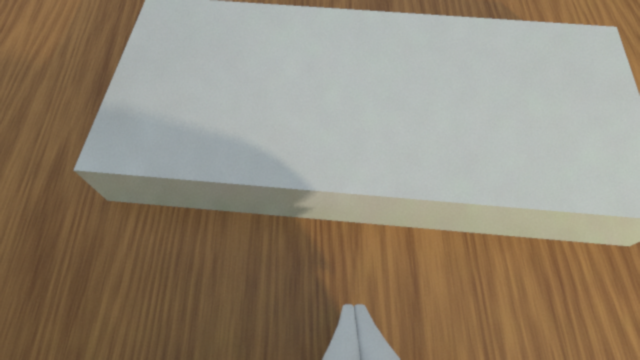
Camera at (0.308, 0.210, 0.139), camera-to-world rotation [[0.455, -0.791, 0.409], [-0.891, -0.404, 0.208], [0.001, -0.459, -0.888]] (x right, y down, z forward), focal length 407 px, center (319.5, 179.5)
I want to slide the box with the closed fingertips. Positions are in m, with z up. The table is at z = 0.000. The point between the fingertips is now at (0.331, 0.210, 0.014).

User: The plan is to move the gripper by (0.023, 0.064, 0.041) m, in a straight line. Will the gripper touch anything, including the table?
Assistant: No.
